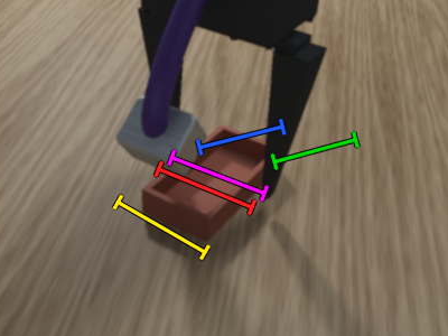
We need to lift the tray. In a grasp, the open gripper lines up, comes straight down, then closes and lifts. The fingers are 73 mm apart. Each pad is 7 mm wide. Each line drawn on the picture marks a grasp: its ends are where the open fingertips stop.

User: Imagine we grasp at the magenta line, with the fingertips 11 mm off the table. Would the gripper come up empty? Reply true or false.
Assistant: false
